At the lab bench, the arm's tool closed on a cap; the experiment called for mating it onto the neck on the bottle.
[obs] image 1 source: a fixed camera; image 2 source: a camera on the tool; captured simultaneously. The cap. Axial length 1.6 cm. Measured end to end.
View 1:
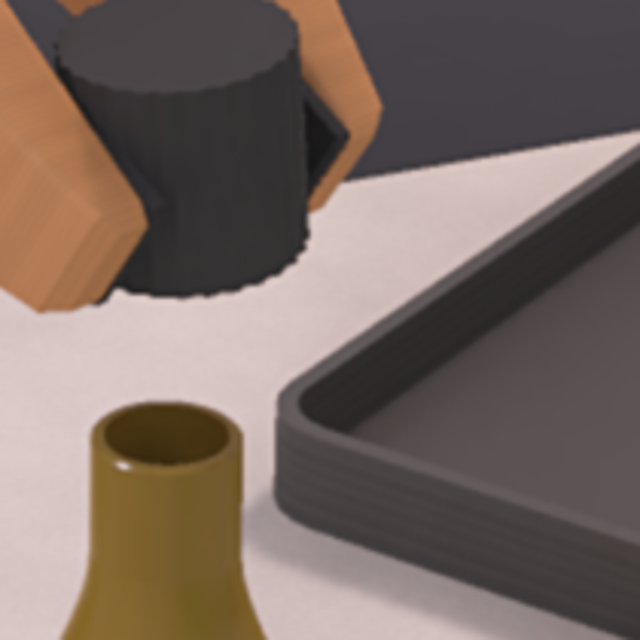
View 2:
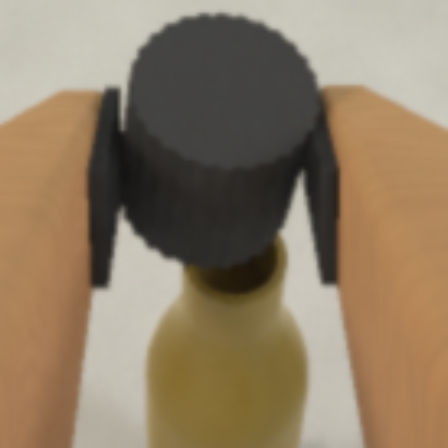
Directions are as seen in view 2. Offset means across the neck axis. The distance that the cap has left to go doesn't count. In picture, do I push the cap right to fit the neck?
Yes
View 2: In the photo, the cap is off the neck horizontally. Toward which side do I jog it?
The right side
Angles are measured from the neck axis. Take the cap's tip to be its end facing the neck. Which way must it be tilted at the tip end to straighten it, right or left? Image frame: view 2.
right
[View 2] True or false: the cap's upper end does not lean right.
false
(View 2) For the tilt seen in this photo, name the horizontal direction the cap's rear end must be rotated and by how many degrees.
Left, 6°
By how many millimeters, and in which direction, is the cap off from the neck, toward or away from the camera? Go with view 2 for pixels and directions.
1.4 mm toward the camera
